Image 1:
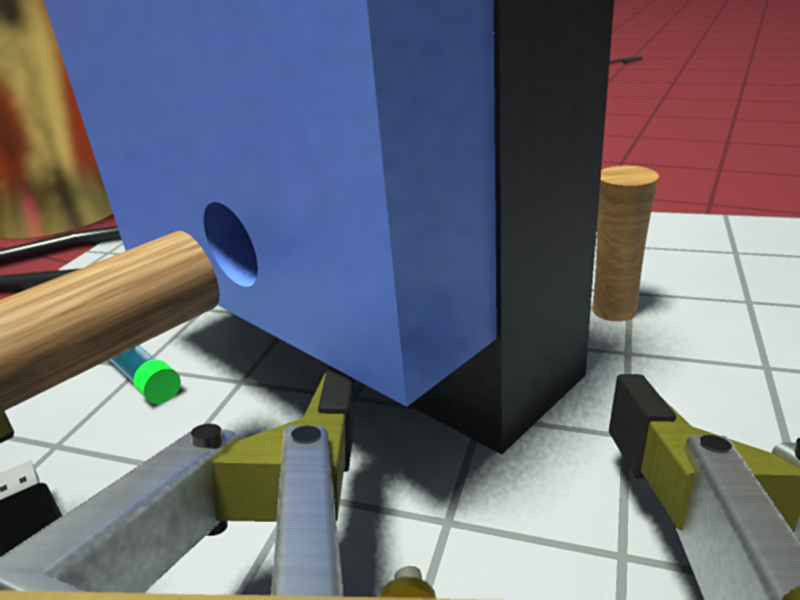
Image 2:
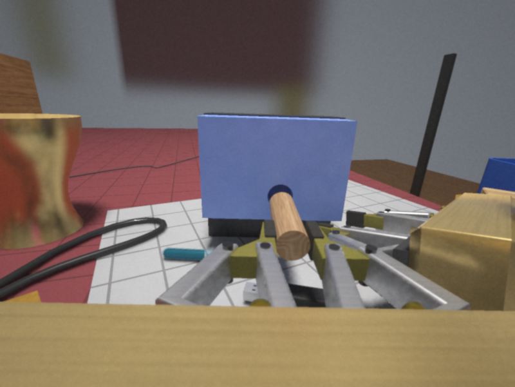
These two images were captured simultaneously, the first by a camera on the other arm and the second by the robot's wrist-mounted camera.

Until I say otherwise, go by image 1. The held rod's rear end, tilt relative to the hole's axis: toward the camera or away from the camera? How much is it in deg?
0°
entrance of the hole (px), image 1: (229, 245)
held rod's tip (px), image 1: (194, 270)
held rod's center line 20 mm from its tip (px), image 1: (94, 314)
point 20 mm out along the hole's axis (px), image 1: (136, 285)
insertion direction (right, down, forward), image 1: [0.68, -0.41, 0.60]
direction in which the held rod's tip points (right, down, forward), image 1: [0.68, -0.41, 0.60]
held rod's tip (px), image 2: (281, 203)
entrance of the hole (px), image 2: (280, 196)
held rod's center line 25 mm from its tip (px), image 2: (285, 219)
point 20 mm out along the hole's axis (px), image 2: (283, 207)
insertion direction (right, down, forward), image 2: [-0.01, -0.33, 0.94]
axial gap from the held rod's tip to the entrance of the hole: 9 mm
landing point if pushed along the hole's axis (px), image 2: (280, 199)
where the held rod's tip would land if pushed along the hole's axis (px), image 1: (232, 253)
